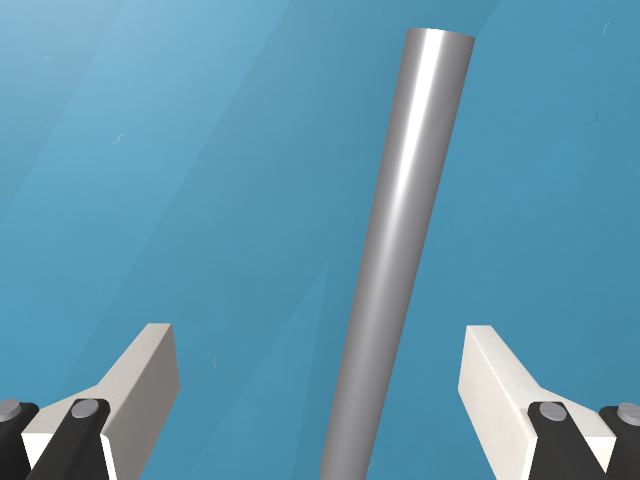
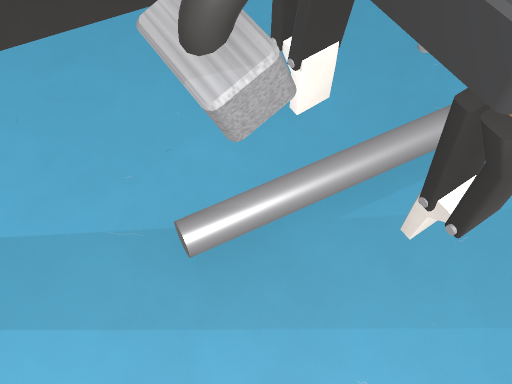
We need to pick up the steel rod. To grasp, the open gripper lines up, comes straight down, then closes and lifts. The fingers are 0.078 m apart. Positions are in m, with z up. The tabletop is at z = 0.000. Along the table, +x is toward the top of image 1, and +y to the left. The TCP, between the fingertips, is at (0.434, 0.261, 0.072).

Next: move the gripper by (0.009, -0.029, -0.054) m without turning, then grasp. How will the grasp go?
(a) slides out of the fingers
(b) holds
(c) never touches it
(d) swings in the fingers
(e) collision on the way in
a
